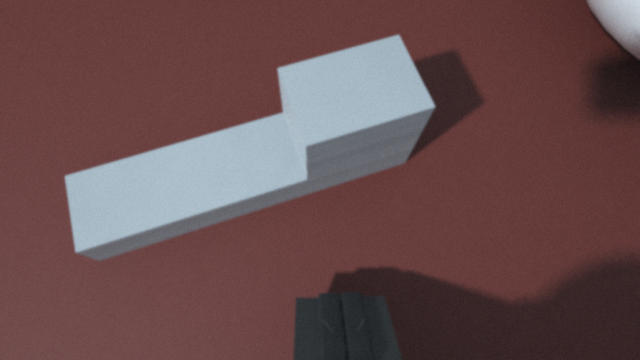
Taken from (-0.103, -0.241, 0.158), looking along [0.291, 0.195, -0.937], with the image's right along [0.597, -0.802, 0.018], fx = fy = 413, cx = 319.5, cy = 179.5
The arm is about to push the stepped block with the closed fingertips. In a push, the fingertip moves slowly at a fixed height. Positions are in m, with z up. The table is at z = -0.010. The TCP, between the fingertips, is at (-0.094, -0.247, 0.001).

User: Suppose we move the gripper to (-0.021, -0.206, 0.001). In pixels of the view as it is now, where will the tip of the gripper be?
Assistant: (361, 118)

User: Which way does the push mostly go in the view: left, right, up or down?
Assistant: up

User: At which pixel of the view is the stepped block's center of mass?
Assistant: (282, 148)

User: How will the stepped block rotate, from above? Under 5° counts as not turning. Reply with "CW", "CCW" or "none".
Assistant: CCW

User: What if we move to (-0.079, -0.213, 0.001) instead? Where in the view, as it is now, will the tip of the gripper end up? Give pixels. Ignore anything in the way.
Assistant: (290, 233)

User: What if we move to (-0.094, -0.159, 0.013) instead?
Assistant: (150, 172)
